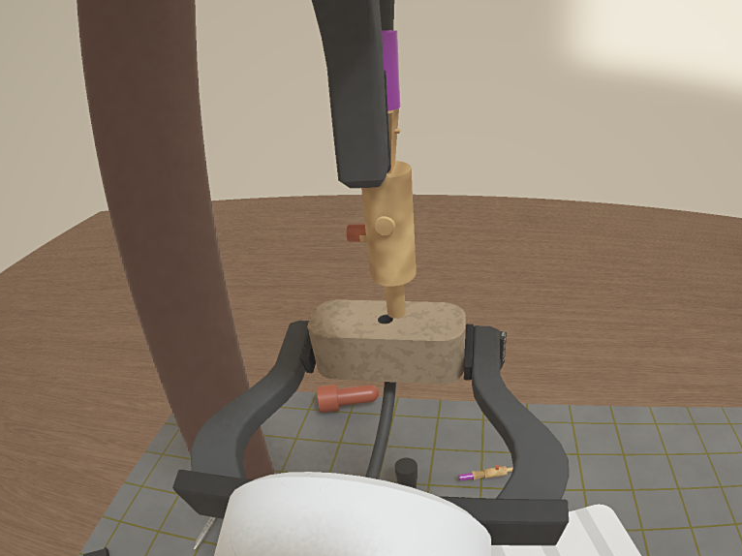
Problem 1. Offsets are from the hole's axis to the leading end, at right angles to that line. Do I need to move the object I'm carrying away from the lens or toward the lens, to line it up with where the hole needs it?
I need to move it away from the lens.
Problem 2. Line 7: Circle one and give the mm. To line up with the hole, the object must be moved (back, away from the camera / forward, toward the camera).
Back, away from the camera, 32 mm
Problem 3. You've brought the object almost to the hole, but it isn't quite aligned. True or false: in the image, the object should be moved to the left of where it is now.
True
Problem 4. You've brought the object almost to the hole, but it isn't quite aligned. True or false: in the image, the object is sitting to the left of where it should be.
False
